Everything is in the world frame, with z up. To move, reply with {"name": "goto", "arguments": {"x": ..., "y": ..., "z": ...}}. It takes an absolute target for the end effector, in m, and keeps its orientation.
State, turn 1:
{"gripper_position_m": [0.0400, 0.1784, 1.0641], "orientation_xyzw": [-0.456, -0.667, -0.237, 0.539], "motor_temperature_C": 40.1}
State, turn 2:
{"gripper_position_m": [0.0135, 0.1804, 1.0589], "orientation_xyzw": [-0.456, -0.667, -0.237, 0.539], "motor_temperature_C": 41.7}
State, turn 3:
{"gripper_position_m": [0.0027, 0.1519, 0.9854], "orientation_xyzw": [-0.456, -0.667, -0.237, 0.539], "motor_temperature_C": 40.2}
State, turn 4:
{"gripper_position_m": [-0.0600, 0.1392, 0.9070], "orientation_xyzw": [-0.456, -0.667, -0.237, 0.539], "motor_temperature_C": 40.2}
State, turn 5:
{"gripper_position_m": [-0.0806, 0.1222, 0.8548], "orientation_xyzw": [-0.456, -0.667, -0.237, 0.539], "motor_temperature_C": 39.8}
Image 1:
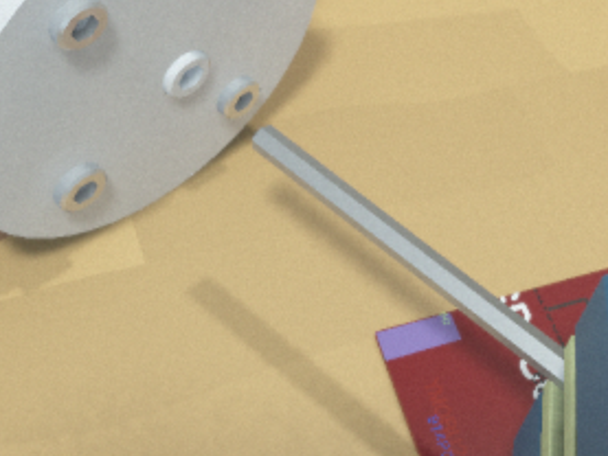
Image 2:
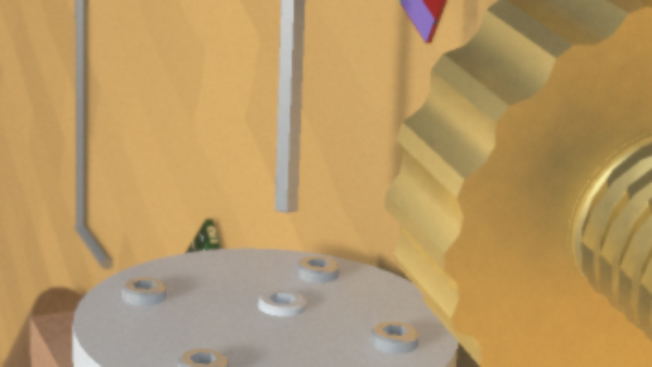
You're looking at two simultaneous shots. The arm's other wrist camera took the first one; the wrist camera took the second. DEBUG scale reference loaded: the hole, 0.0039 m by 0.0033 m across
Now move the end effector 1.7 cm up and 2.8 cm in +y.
{"name": "goto", "arguments": {"x": -0.0806, "y": 0.1502, "z": 0.8718}}
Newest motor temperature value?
39.8 C
